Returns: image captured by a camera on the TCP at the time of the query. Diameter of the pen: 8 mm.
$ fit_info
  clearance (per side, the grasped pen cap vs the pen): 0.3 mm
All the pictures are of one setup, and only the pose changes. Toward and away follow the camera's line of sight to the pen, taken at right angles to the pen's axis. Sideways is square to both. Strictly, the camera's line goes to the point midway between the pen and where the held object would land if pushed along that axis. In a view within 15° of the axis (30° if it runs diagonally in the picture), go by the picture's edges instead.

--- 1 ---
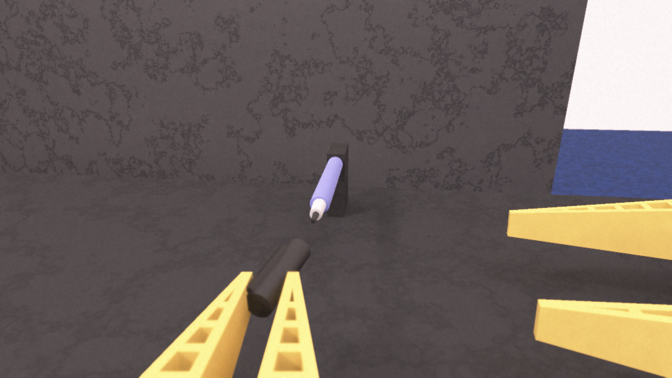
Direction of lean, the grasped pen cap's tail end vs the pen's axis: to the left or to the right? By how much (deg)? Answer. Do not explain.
9.7° left

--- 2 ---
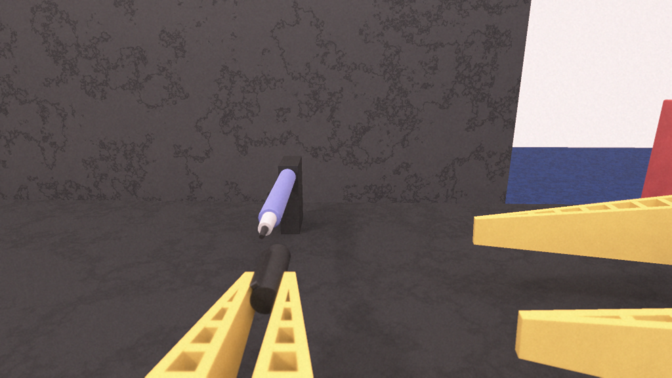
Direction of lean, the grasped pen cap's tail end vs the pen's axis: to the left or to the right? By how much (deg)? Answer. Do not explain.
0.3° right

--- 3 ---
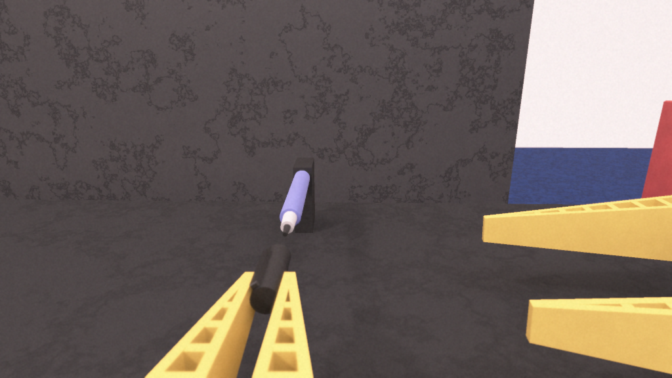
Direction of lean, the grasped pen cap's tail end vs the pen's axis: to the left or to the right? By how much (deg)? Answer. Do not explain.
0.0°

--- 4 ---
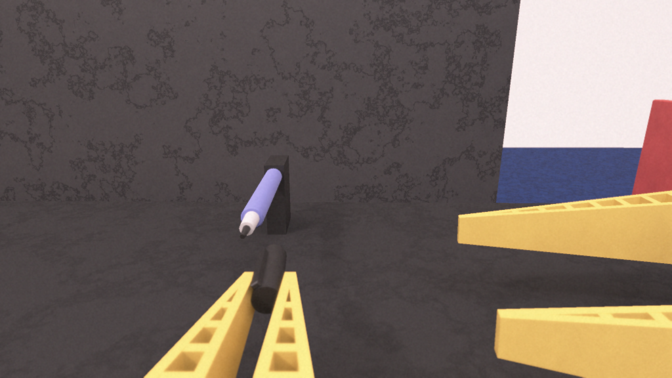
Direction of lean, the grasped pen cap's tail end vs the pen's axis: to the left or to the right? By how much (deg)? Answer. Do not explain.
2.5° right
